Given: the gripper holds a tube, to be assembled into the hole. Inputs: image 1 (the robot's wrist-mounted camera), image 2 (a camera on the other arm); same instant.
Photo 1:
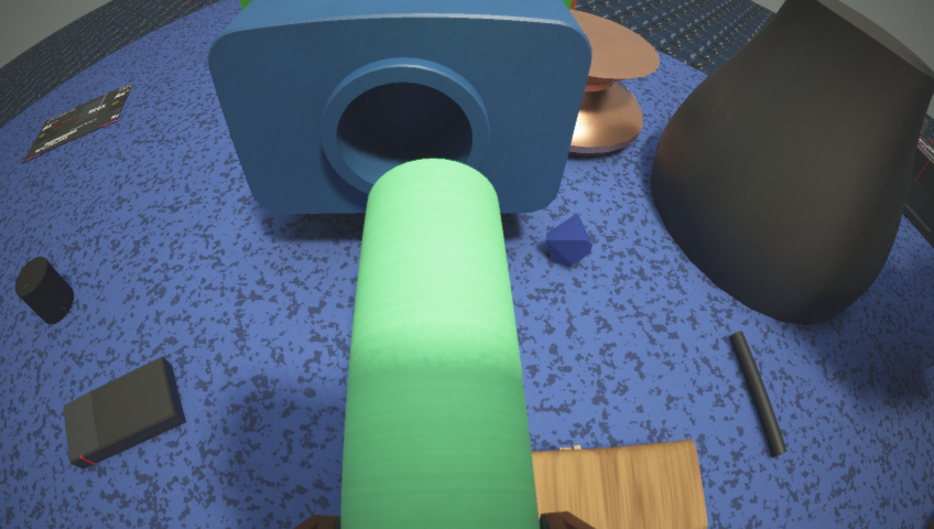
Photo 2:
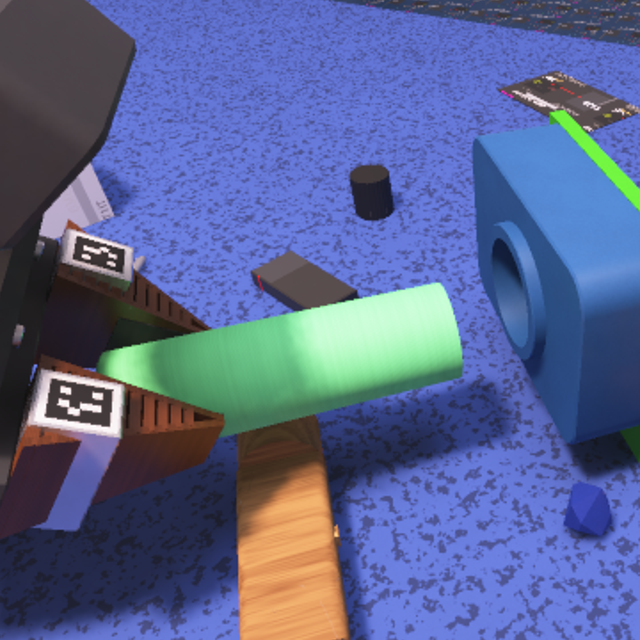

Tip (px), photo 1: (432, 210)
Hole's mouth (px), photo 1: (404, 141)
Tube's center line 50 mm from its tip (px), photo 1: (436, 428)
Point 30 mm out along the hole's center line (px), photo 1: (396, 226)
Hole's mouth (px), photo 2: (509, 293)
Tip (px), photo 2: (448, 330)
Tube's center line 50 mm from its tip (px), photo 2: (280, 369)
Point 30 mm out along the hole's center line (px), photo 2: (417, 313)
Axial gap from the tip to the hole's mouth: 22.4 mm
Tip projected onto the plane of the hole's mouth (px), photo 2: (517, 314)
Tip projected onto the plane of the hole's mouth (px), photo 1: (433, 150)
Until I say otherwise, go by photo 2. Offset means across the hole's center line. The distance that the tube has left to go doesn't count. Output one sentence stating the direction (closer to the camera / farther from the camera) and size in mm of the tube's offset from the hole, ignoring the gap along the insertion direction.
The tube is 4.0 mm closer to the camera.
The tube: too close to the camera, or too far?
Too close
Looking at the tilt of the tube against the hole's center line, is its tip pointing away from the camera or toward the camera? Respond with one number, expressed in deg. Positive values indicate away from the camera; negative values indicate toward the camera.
1.1
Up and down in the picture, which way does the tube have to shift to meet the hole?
Up
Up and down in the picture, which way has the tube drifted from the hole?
Down
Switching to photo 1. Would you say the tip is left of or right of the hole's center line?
Right
